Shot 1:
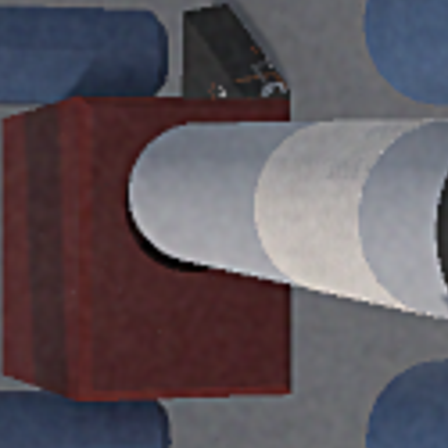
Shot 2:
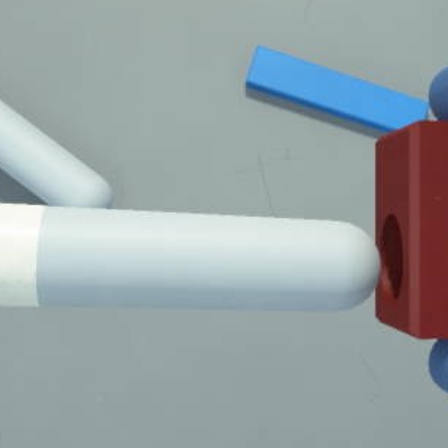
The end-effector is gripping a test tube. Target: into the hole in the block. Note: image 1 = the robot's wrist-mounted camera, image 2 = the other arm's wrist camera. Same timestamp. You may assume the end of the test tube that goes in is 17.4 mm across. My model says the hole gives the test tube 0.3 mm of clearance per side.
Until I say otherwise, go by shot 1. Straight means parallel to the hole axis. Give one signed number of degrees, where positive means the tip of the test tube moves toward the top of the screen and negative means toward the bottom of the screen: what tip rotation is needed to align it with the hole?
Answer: -3

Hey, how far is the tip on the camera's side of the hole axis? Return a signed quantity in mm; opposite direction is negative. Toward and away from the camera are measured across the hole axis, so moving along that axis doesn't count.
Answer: 2

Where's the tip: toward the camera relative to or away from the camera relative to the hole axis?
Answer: Toward

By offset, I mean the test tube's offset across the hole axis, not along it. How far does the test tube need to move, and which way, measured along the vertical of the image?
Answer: 2 mm toward the bottom

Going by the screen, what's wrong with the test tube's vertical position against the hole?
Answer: It's high

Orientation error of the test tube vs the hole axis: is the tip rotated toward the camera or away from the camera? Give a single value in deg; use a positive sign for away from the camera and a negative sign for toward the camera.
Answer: 0
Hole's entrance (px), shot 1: (190, 204)
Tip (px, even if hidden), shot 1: (180, 190)
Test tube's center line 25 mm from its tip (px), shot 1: (236, 196)
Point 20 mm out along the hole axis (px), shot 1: (235, 201)
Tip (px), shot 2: (378, 268)
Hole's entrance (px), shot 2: (391, 258)
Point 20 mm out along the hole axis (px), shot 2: (289, 260)
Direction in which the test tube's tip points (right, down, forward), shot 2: [0.96, 0.05, 0.28]
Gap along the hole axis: 3 mm
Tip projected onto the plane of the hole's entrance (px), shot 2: (393, 267)
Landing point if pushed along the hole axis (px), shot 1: (174, 191)

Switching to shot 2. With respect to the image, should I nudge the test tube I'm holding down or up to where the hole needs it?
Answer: up

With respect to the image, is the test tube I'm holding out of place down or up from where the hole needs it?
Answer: down
